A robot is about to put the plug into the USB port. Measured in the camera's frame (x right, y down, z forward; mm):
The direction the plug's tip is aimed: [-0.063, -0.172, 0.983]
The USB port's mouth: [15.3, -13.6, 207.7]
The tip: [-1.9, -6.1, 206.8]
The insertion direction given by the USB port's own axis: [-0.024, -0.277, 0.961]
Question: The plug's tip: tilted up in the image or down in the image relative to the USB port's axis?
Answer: Down

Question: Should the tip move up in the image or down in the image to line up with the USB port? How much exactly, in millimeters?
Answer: 7.0 mm up

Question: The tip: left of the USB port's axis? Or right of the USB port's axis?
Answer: Left

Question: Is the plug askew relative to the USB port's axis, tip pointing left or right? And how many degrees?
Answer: 2 degrees left
